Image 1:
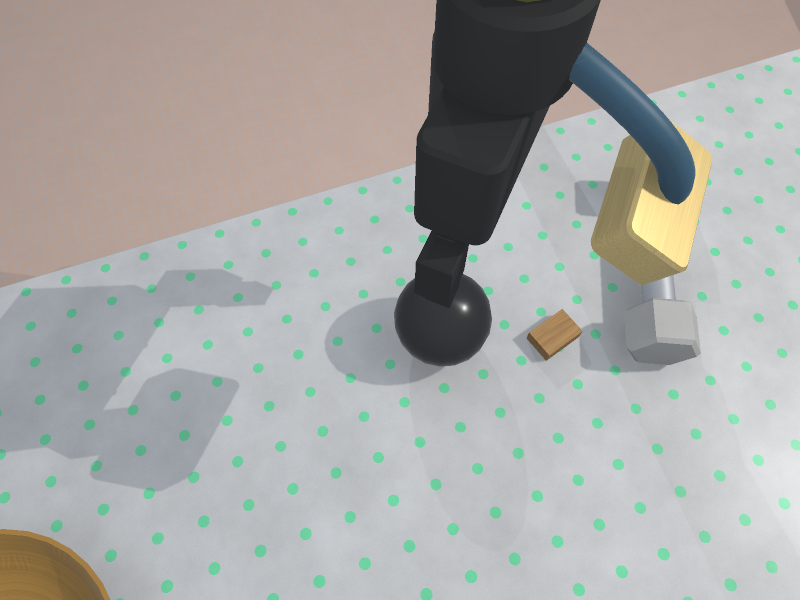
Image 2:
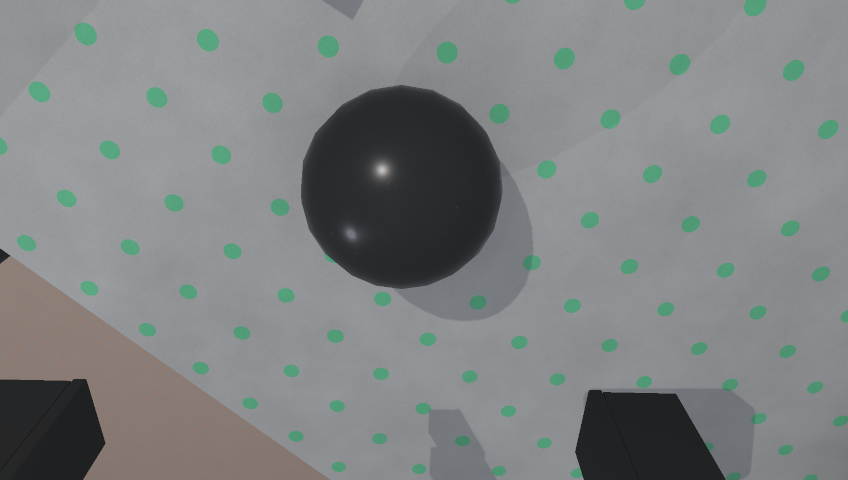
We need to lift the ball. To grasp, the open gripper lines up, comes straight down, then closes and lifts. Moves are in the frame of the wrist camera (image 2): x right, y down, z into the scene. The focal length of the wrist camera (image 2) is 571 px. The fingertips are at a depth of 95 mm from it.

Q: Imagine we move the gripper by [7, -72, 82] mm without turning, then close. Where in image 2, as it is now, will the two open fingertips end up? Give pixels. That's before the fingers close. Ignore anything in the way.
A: [272, 98] and [531, 108]

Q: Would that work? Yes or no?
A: No

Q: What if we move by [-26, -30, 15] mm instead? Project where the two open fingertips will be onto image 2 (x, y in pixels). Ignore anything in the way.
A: [7, 228] and [425, 240]

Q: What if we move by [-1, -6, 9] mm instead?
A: [120, 365] and [562, 375]

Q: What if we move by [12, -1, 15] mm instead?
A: [205, 384] and [622, 392]
